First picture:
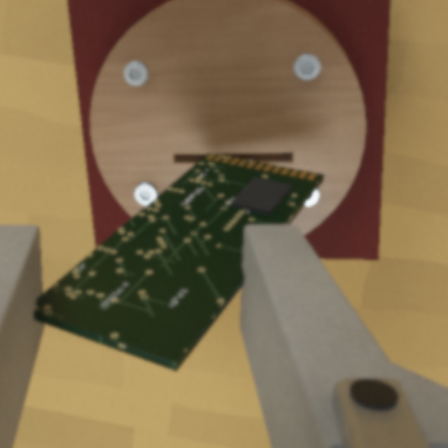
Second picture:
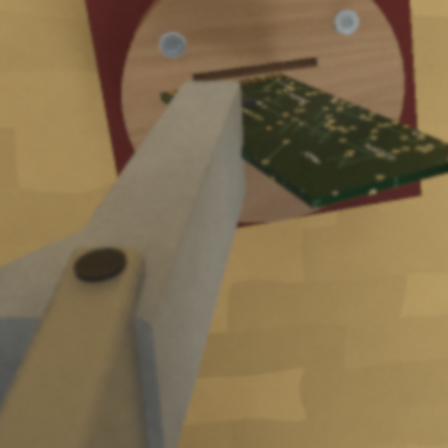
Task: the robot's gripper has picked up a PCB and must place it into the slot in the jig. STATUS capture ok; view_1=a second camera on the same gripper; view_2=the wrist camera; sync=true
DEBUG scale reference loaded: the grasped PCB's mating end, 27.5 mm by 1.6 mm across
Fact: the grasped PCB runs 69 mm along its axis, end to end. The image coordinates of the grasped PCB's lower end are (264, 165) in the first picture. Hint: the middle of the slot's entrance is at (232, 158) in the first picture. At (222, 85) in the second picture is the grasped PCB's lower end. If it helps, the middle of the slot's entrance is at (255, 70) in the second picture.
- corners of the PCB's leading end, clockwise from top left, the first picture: (209, 151), (324, 173), (323, 180), (209, 158)
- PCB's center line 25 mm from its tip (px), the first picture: (217, 213)
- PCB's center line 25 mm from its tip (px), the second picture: (270, 111)
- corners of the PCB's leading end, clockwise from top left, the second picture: (159, 92), (280, 73), (280, 80), (160, 99)
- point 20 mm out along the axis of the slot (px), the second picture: (264, 99)
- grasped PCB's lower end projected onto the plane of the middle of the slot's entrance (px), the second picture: (221, 76)
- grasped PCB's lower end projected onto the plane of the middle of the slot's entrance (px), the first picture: (265, 156)
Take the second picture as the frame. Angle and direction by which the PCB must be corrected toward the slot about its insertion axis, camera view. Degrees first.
4.4° counterclockwise
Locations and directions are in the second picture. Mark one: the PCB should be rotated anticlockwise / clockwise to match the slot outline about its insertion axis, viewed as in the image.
anticlockwise
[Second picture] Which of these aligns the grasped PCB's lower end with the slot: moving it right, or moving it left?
right
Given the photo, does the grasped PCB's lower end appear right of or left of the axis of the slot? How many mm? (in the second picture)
7.8 mm left
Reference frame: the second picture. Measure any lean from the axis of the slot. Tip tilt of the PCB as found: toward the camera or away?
As found, the tip is tilted 2.5° away from the camera.
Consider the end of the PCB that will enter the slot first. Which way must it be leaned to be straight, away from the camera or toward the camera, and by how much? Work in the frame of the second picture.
Toward the camera, 2.5°
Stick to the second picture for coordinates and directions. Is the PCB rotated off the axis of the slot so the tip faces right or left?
left
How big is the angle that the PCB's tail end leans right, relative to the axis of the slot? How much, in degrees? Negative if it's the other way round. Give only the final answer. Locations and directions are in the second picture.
+19.3
